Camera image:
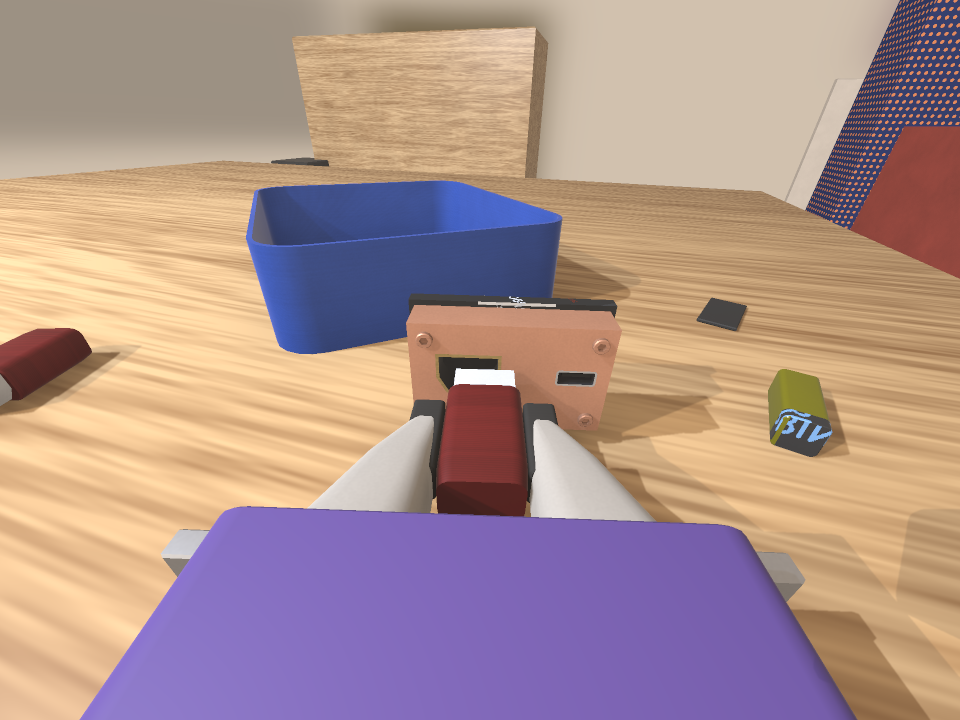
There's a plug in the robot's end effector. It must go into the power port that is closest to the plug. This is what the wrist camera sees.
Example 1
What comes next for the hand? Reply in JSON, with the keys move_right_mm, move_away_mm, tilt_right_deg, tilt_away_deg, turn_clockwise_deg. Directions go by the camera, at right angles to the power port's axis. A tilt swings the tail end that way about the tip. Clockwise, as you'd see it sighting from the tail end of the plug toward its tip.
{"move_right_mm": -5.8, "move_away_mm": -2.5, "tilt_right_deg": -1, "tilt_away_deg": -2, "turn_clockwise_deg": 0}

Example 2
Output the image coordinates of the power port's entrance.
[468, 374]

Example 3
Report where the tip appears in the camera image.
[484, 384]

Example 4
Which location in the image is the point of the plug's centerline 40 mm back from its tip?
[481, 481]

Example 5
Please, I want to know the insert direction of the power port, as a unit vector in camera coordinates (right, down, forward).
[0.04, -0.53, 0.85]

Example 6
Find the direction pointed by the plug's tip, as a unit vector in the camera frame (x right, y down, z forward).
[0.03, -0.56, 0.83]

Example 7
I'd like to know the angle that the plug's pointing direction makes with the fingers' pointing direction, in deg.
1°

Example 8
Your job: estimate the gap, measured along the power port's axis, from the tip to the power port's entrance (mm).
1.4 mm

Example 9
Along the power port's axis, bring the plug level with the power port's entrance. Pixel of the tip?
[484, 382]
